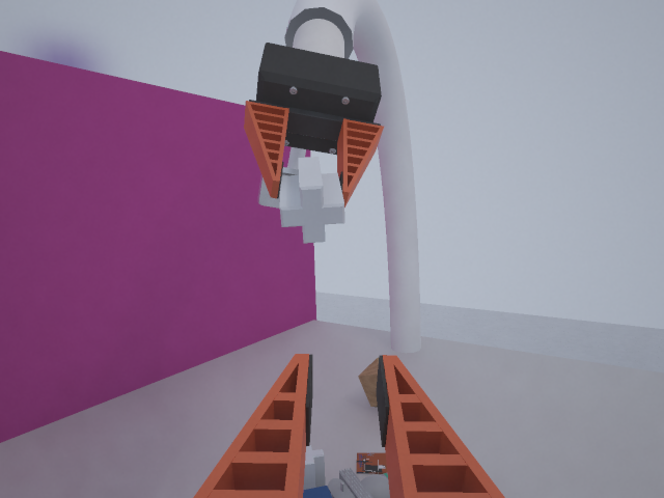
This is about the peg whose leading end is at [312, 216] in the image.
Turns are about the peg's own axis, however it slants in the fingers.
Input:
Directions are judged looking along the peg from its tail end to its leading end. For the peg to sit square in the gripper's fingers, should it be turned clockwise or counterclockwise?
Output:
Counterclockwise
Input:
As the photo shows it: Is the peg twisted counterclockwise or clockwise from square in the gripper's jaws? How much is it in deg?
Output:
Counterclockwise, 13.0 degrees
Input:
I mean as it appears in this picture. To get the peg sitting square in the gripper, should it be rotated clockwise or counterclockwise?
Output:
Clockwise
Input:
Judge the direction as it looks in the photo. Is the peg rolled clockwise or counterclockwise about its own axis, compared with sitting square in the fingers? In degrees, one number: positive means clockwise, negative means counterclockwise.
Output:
-13.0
